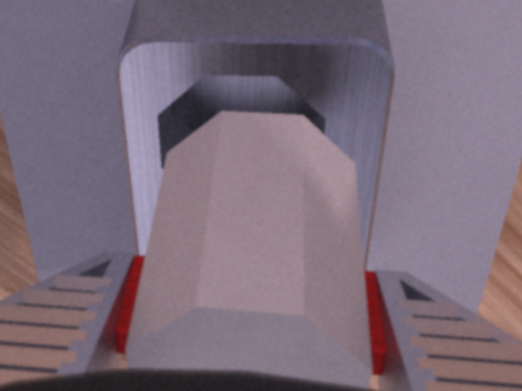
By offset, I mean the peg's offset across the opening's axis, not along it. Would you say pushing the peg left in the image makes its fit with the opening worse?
No
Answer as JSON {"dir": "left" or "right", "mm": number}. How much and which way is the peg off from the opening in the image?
{"dir": "right", "mm": 3}
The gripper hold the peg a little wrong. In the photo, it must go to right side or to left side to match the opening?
Left side
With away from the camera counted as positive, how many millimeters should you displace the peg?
4 mm
